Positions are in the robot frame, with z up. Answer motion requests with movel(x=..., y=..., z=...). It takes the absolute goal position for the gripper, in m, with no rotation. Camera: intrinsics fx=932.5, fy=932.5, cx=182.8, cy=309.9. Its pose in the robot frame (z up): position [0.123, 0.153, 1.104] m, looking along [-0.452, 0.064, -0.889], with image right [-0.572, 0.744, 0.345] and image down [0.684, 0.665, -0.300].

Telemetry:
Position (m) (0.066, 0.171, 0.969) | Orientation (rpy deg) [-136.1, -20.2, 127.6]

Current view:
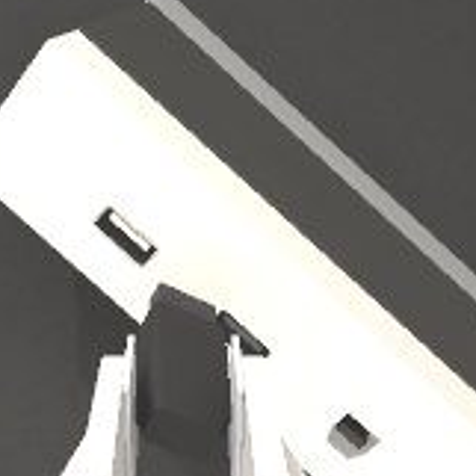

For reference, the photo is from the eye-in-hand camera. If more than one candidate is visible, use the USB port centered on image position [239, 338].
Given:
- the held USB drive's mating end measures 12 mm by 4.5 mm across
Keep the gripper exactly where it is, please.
movel(x=0.066, y=0.171, z=0.969)
